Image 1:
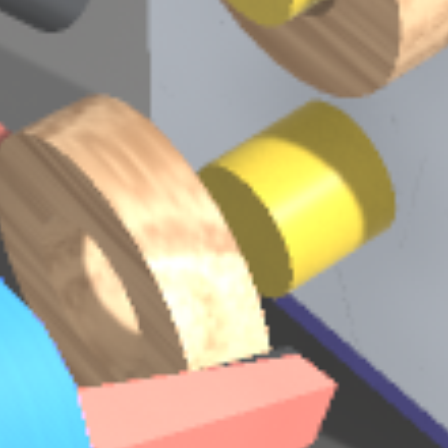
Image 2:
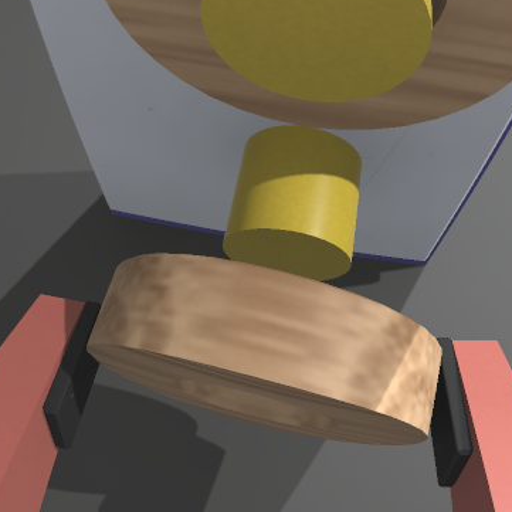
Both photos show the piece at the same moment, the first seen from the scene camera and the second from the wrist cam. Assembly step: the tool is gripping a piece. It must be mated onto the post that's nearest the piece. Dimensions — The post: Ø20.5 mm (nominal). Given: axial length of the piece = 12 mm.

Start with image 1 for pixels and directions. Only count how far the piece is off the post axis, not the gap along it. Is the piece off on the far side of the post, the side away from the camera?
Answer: No
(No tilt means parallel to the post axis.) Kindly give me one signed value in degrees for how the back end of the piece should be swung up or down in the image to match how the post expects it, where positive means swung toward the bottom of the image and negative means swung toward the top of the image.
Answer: +4°
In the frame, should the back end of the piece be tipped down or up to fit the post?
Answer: down
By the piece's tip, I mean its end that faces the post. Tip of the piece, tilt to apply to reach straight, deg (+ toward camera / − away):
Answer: -4°
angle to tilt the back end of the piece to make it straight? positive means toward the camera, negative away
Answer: +4°
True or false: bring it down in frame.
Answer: True
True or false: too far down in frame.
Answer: False
